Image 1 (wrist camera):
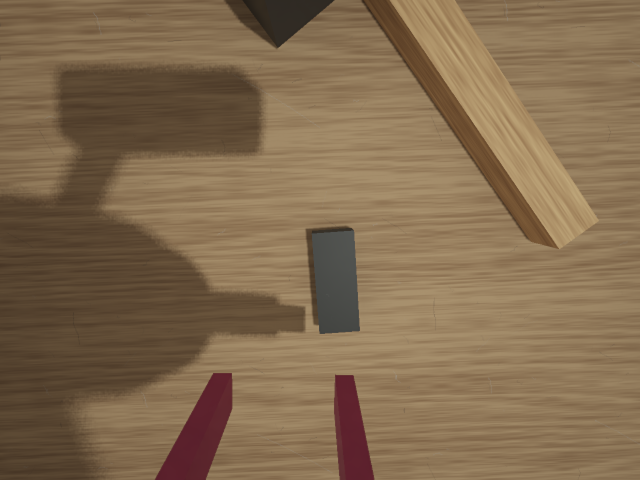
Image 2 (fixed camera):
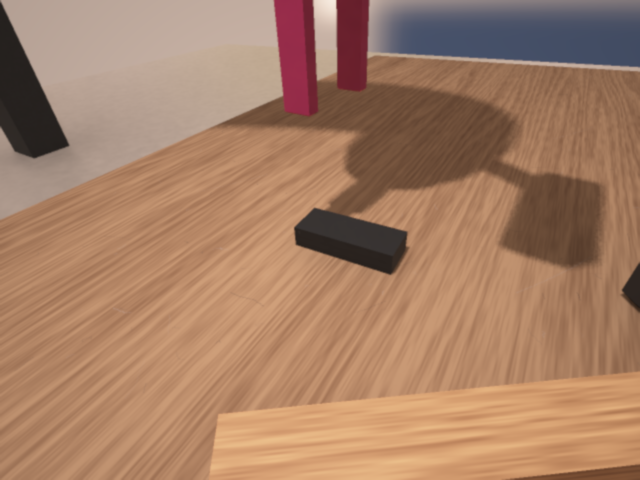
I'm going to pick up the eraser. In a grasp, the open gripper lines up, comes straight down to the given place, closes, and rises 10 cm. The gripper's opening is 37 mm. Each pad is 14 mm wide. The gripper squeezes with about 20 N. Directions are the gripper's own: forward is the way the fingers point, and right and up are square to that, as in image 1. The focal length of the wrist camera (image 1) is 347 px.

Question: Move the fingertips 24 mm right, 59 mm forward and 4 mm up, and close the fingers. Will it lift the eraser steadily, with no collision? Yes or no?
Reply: Yes

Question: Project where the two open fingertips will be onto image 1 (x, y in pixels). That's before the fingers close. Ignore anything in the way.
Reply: [303, 319] and [372, 320]

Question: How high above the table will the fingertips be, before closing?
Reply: 6 mm

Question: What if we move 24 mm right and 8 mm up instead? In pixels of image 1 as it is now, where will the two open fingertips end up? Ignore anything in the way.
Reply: [299, 371] and [401, 372]

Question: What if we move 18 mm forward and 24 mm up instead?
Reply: [242, 310] and [333, 311]

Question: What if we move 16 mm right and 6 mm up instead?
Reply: [278, 375] and [379, 377]

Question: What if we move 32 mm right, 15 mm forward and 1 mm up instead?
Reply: [321, 367] and [411, 369]

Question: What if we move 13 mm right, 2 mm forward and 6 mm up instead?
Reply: [269, 373] and [370, 374]

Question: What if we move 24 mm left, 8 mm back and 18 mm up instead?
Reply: [155, 352] and [266, 353]

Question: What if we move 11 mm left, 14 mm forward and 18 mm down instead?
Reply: [214, 410] and [304, 411]

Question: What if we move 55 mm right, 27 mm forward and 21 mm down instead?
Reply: [369, 400] and [450, 401]
